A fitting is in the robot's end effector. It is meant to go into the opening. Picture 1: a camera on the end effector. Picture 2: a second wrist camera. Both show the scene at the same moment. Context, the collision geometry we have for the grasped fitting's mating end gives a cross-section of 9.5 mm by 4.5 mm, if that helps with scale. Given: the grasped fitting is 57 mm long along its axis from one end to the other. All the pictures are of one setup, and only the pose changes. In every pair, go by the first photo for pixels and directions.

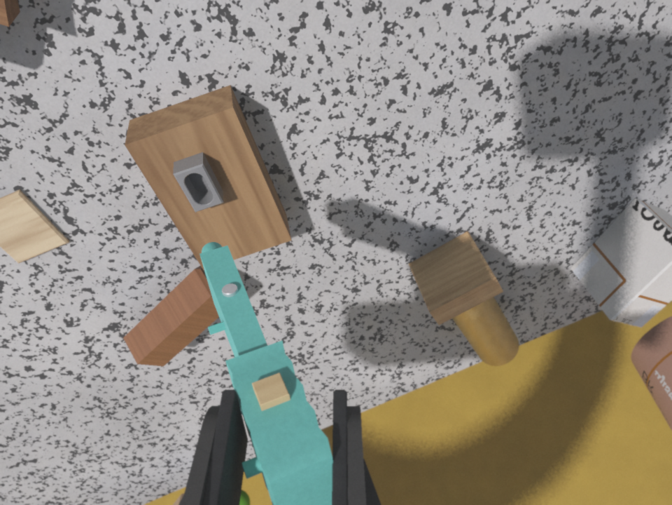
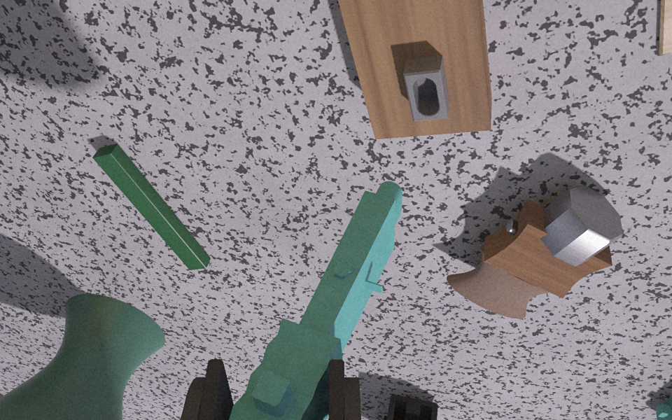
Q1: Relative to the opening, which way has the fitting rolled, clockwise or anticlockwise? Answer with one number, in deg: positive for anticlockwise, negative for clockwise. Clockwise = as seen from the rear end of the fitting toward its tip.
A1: -12
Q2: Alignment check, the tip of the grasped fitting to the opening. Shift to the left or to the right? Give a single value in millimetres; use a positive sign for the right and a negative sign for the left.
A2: -3.1
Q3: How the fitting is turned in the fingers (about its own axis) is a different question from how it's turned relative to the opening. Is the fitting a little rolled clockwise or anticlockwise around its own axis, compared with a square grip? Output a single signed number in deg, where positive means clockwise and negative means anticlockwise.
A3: -4
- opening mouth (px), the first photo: (199, 189)

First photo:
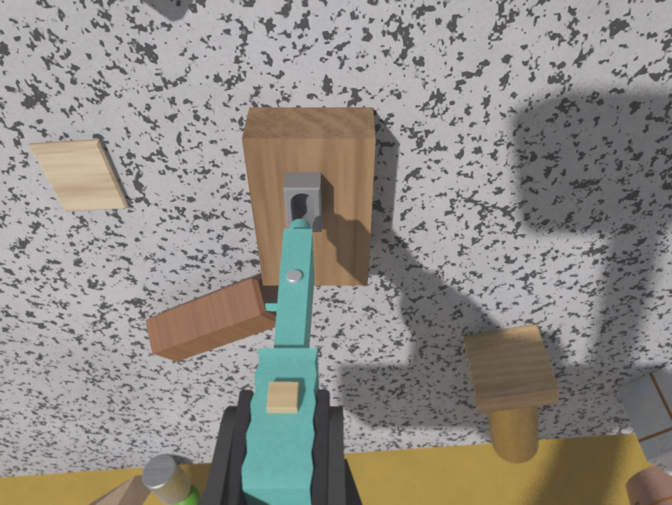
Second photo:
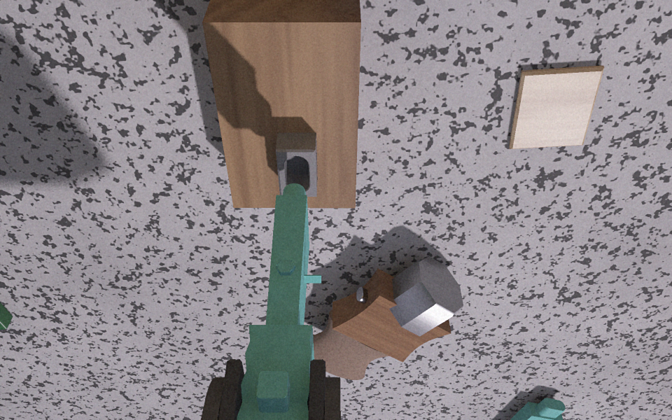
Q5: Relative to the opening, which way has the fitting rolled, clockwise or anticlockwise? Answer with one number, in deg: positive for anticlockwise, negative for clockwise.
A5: 0
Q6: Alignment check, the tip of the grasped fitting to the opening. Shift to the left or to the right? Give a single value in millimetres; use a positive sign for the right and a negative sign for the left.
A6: 0.0
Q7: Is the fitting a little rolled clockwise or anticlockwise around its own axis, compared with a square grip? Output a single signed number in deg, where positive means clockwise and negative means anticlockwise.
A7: 0
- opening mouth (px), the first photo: (303, 211)

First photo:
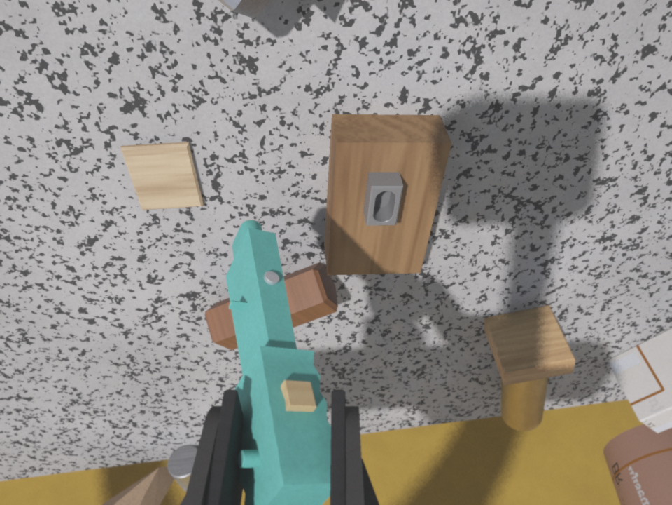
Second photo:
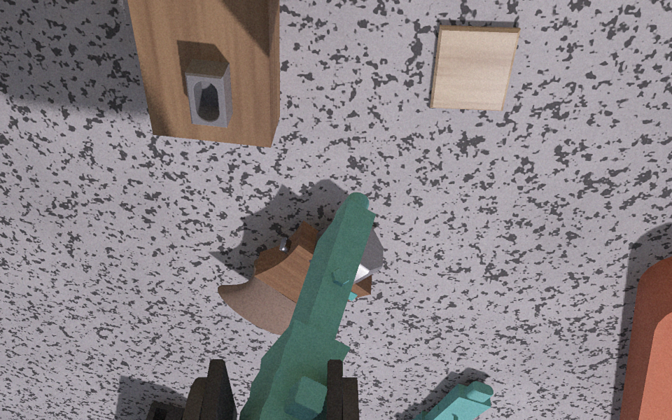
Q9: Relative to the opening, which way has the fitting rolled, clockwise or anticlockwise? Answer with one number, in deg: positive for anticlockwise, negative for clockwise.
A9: -23
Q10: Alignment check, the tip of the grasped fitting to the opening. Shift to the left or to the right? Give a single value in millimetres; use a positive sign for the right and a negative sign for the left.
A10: +32.5
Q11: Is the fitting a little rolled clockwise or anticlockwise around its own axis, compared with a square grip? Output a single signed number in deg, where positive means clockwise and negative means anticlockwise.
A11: +27
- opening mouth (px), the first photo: (384, 207)

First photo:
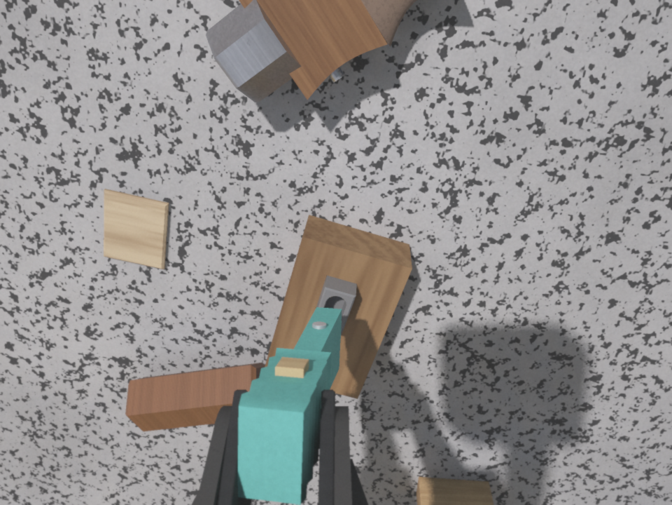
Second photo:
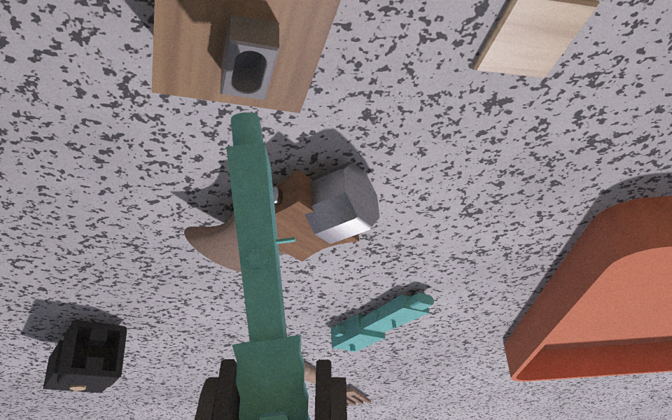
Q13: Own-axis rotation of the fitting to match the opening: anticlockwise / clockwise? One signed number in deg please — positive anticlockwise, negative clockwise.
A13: -16
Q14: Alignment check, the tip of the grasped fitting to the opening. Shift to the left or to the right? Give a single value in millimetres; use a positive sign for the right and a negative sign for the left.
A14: -0.2
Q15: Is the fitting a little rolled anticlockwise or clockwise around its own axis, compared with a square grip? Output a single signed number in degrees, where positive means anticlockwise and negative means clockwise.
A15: -2
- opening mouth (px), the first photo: (333, 312)
